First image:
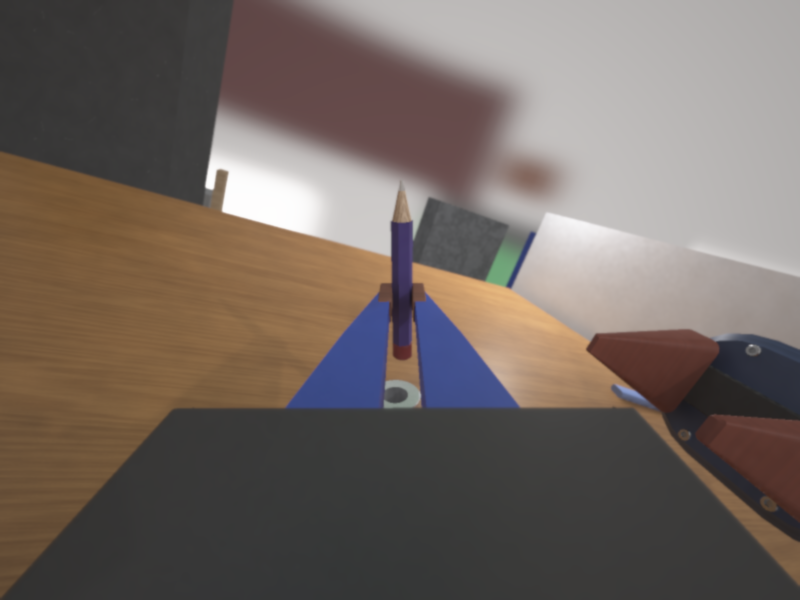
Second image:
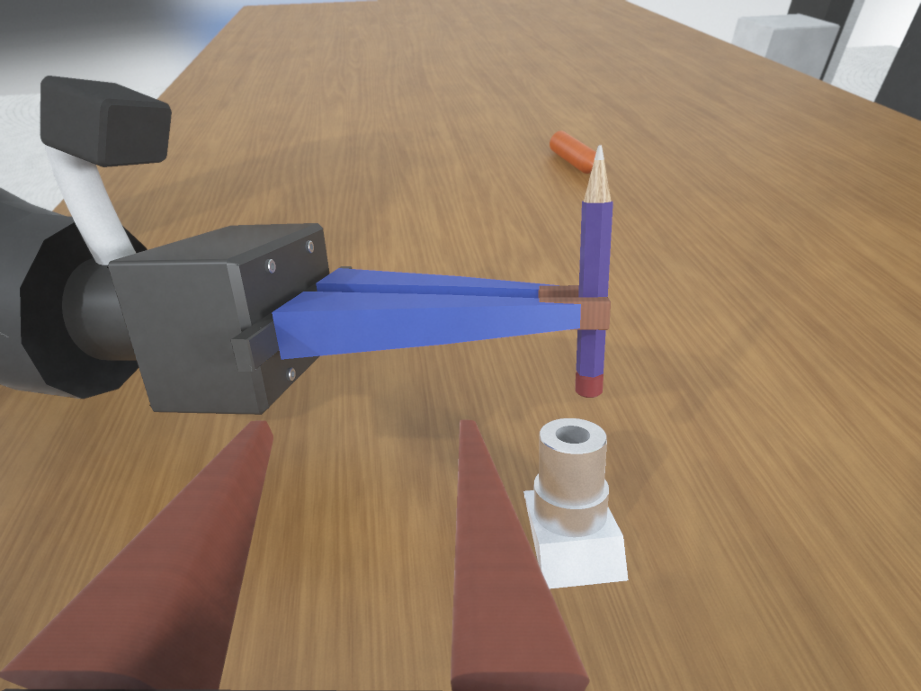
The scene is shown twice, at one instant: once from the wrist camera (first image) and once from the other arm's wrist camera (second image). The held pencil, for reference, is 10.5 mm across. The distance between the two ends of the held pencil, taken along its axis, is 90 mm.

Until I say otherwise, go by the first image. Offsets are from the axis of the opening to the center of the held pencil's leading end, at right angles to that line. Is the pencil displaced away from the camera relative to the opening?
Yes

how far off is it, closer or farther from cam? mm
farther, 5.2 mm

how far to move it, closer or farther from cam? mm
closer, 5.2 mm

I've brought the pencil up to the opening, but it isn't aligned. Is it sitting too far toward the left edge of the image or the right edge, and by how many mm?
The right edge, 4.1 mm

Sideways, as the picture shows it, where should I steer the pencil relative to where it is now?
Further left

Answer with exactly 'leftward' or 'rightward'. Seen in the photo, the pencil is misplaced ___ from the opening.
rightward
